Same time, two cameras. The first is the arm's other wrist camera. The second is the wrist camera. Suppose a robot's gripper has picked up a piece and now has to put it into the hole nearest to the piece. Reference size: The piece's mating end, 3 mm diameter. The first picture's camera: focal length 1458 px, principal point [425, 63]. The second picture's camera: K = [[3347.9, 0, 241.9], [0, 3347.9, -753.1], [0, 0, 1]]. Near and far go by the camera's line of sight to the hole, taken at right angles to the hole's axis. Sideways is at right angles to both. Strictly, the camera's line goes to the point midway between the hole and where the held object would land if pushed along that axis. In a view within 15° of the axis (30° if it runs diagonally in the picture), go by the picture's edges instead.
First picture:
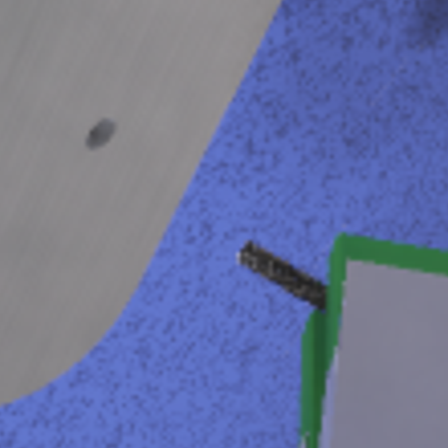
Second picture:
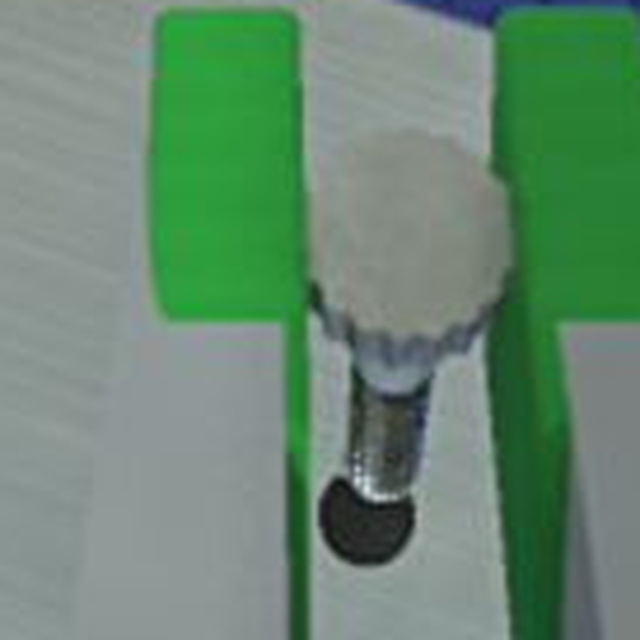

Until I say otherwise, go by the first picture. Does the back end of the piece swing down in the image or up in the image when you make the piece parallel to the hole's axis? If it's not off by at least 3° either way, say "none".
down
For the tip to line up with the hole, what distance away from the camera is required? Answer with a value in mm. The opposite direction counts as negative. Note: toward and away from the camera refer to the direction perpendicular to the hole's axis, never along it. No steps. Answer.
-1
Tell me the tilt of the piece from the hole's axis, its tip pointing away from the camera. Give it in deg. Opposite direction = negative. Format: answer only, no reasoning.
-9
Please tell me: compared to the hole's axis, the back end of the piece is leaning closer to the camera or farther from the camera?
farther
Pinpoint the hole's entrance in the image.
[101, 133]
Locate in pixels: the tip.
[243, 250]
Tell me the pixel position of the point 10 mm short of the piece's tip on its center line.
[322, 297]
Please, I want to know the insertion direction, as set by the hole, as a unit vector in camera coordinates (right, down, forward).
[-0.73, -0.55, 0.40]
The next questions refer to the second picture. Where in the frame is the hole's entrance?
[366, 515]
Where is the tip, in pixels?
[382, 463]
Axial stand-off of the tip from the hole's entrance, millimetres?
23 mm
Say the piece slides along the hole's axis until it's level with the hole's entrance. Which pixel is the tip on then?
[365, 494]
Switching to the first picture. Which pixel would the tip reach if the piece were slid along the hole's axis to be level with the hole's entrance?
[107, 131]
